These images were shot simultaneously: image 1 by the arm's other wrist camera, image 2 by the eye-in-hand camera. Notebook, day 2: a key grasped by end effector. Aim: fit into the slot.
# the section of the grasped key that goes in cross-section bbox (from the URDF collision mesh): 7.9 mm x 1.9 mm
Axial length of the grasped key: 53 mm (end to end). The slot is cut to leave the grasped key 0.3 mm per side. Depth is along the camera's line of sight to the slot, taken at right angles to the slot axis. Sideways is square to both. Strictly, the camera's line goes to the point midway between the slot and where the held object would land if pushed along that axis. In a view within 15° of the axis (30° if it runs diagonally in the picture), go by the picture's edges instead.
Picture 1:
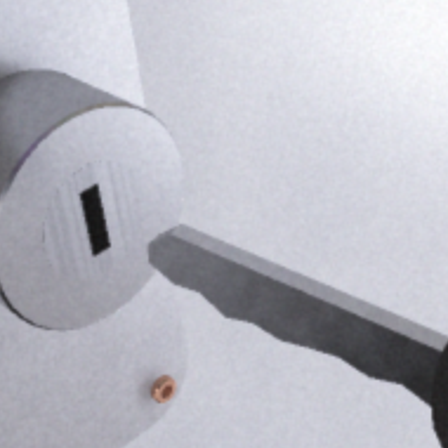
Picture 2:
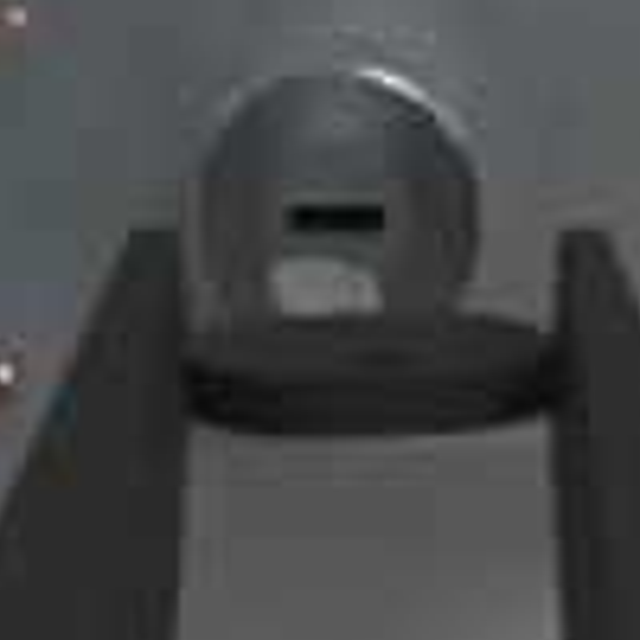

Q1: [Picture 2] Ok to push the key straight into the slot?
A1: No. Swing the key's tail end 6° to the left and 13° away from the viewer, pivoting on its tip. Shift the key 1.5 mm to the right and 0.8 mm toward the viewer. Then slide it straight in.
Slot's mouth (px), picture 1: [95, 220]
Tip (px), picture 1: [153, 248]
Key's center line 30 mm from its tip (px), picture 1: [431, 372]
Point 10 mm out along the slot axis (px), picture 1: [154, 254]
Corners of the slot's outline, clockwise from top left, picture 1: [78, 193], [97, 182], [110, 246], [92, 257]
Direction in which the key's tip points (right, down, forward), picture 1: [-0.79, -0.32, 0.53]
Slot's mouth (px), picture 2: [336, 219]
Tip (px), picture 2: [313, 272]
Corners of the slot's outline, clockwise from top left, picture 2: [289, 204], [383, 204], [383, 234], [289, 234]
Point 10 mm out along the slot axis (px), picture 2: [332, 260]
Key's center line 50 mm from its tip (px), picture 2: [385, 394]
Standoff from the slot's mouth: 11.0 mm
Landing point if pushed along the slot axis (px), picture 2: [318, 227]
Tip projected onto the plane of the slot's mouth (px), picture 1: [88, 210]

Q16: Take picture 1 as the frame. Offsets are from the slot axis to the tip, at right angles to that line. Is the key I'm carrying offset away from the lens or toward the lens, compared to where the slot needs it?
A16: It's offset toward the lens.

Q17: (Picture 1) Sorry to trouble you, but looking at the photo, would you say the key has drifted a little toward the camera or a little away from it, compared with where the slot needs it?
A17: toward
